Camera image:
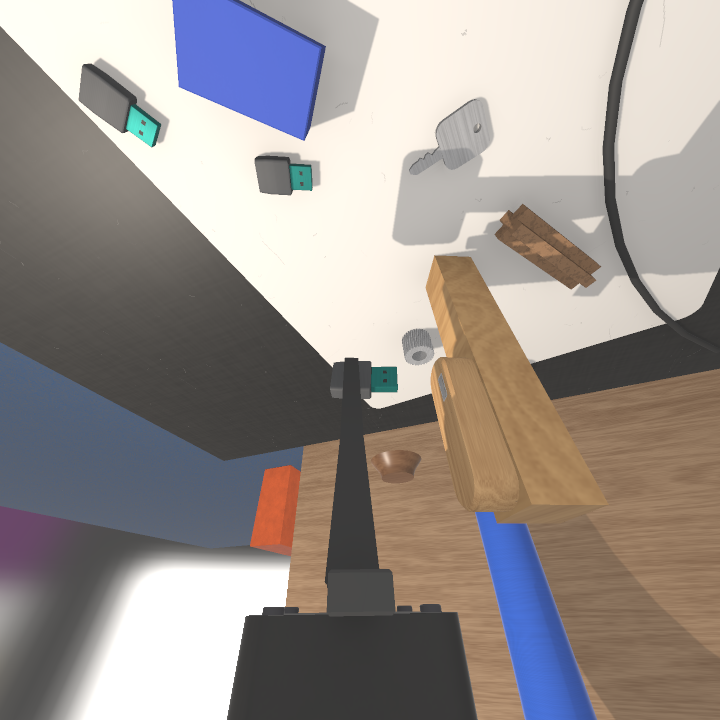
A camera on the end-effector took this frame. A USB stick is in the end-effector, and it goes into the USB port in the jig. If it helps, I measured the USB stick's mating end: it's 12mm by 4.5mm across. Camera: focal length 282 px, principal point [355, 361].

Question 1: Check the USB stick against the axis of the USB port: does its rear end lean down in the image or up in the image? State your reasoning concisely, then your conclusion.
Tip at [397, 379]
30 mm back along its center line: [333, 379]
If it were straight, that would be at [332, 377]
The difference has a component of 1.7 px down in the image
At about 2.15 px/mm, that's 1.7 / 2.15 = 0.8 mm
Its rear end leans asin(0.8 / 30) = 2° that way, so its tip points up in the image
=> down
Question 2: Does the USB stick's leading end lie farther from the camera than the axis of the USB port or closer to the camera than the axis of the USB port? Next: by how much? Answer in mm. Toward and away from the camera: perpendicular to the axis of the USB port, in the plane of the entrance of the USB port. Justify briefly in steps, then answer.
Tip at [397, 379], USB port at [442, 386]
Gap along the axis ≈ 22.9 mm
Pushed straight in, it lands at [445, 380]
Its miss has a component of 3.3 px closer to the camera
Scale that way ≈ 0.76 px/mm
Offset = 3.3 / 0.76 = 4.3 mm
=> closer, 4.3 mm
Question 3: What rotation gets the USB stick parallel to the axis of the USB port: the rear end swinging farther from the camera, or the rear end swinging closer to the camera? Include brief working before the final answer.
If it were straight, the USB stick would be seen about 79° from end-on
It's seen about 87° from end-on
Its rear end leans 87 - 79 = 8° farther from the camera, so its tip points closer to the camera
=> closer
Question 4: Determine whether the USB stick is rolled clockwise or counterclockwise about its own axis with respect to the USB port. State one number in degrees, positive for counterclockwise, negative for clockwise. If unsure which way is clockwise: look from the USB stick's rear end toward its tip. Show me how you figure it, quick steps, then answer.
Across its tip, its midline runs from [396, 369] to [397, 389]
Matched to the USB port, that would run from [396, 369] to [397, 389]
So it's rolled about 0°
=> 0
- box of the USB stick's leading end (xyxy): [396, 366, 397, 392]
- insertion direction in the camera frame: [1.00, 0.03, 0.05]
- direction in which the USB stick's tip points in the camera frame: [1.00, -0.01, -0.10]
